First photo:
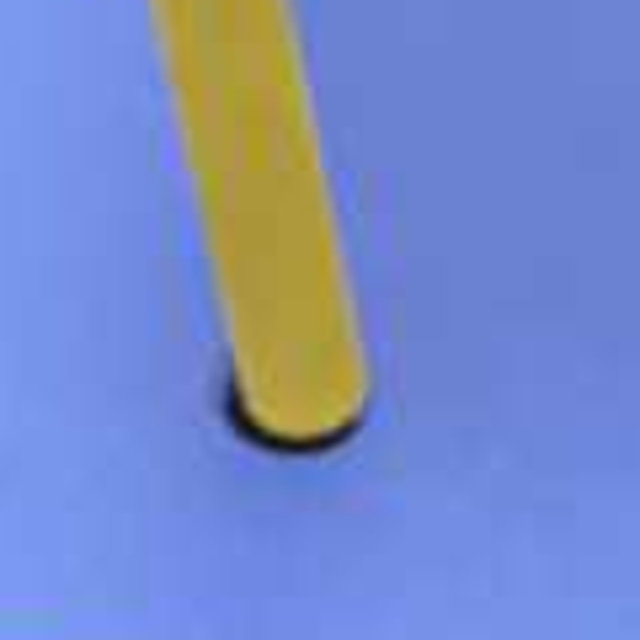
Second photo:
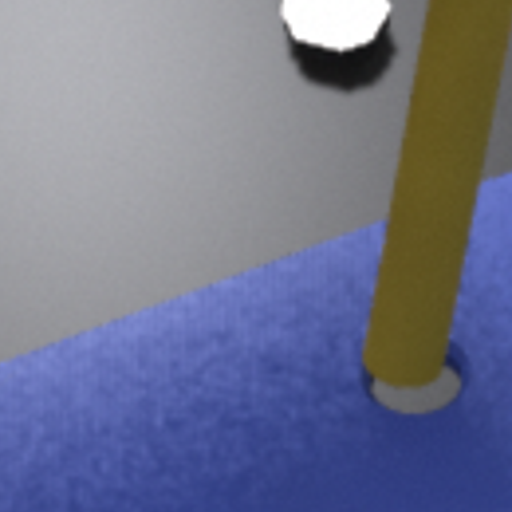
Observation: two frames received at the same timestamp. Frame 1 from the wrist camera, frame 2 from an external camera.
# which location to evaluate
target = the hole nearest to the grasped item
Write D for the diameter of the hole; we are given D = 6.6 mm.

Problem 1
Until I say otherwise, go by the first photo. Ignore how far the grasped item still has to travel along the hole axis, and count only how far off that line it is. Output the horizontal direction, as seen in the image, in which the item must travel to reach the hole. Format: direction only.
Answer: left
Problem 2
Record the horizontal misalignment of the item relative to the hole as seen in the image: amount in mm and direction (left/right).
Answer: 1 mm right
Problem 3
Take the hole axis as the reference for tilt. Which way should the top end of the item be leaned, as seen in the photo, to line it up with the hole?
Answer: Right
